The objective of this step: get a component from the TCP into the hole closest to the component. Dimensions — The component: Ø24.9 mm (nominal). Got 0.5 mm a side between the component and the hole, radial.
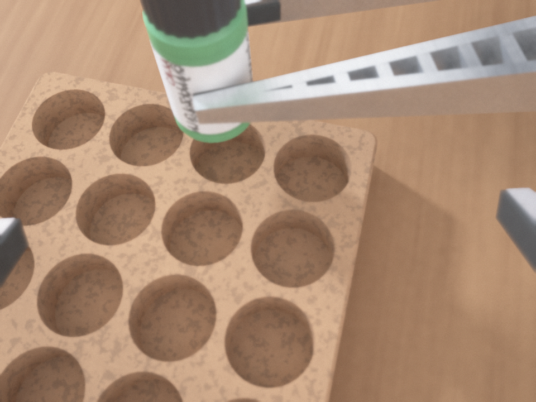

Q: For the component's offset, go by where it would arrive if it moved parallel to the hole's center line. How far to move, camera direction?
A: 2.7 mm toward the camera.
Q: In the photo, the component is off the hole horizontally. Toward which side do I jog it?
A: The right side
